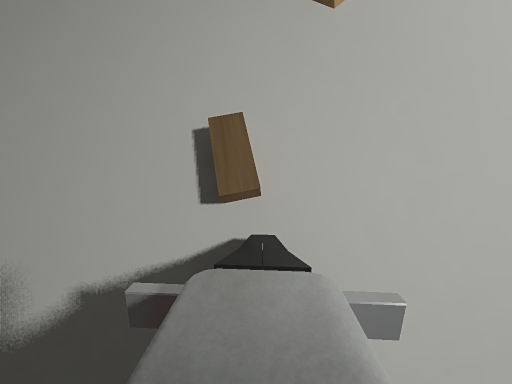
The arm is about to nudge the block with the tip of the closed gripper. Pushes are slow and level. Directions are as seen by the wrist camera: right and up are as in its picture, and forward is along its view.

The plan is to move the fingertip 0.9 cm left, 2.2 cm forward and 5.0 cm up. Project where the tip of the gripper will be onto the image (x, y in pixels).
(248, 168)

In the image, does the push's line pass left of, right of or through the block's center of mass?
Right of it

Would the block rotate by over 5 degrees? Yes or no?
Yes
